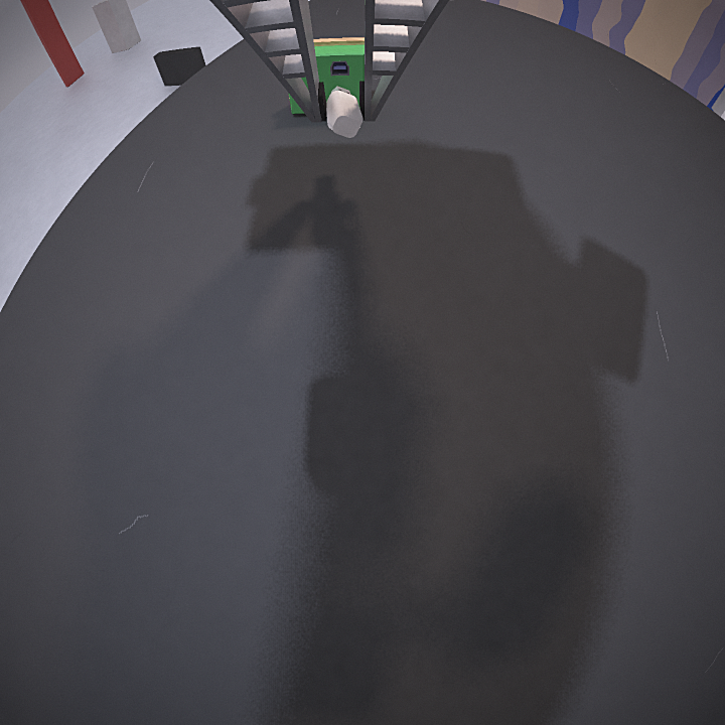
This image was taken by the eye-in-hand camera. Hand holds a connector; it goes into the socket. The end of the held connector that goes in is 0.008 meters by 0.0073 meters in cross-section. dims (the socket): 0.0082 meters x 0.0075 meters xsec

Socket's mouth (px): (339, 68)
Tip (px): (339, 95)
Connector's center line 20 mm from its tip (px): (342, 108)
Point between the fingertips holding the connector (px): (343, 114)
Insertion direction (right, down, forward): [0.00, -0.95, 0.32]
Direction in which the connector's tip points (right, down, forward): [-0.10, -0.85, 0.52]
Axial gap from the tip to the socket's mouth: 43 mm
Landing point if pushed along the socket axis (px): (343, 57)
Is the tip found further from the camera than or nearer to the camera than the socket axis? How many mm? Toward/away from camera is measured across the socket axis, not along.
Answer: 7 mm nearer
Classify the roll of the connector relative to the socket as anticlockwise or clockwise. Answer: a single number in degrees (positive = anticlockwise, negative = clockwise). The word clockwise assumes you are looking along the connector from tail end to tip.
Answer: -27
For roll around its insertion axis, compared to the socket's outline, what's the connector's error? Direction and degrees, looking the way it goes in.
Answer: Clockwise 27°
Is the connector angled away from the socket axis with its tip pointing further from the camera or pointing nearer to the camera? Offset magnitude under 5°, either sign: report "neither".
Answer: Further
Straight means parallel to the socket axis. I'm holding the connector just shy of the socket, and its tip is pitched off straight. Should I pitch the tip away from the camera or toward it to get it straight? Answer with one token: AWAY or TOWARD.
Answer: TOWARD
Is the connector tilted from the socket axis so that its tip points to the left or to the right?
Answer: Left
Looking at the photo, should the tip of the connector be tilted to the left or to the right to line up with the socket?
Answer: To the right.
